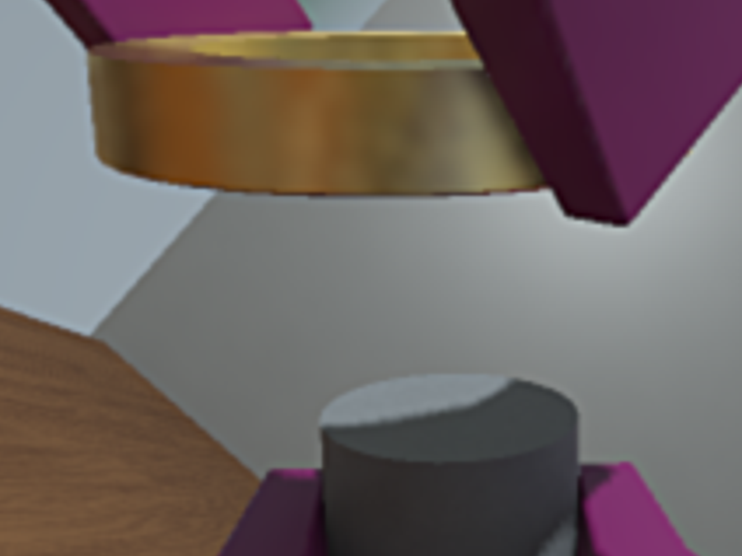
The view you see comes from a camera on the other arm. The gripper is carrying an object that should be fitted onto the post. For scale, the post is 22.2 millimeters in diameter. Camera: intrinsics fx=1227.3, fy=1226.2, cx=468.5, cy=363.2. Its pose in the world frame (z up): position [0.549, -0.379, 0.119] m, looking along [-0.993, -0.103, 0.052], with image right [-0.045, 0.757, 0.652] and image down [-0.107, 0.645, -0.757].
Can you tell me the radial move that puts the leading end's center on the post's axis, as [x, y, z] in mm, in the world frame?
[-3.4, 1.6, 3.3]
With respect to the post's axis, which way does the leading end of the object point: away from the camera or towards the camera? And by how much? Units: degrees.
0°
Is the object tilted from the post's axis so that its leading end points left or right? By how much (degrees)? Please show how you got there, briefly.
Leading end at (397, 146)
10 mm back along its center line: (394, 12)
If it were straight, that would be at (392, 12)
The difference has a component of 2.2 px right
At about 13.38 px/mm, that's 2.2 / 13.38 = 0.2 mm
Its tail end leans asin(0.2 / 10) = 1° that way, so its leading end points left
So: left, 1°
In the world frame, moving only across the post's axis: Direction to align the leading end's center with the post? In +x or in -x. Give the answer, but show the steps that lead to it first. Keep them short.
Move right ≈ 3.7 mm, along [-0.08, 0.73, 0.67]
Move away from the camera ≈ 3.4 mm, along [-0.91, -0.32, 0.25]
x: 3.7 × -0.08 + 3.4 × -0.91 = -3.4 mm
So: -x
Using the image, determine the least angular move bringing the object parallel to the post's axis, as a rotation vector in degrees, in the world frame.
[1, 0, 0]
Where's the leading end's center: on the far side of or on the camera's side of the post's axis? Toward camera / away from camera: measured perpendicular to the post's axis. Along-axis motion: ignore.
camera's side
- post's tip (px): (449, 413)
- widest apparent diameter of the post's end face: 258 px
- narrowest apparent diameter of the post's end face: 88 px
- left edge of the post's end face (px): (320, 417)
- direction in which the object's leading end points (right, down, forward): [0.00, 0.95, 0.31]
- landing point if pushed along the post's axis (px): (406, 428)
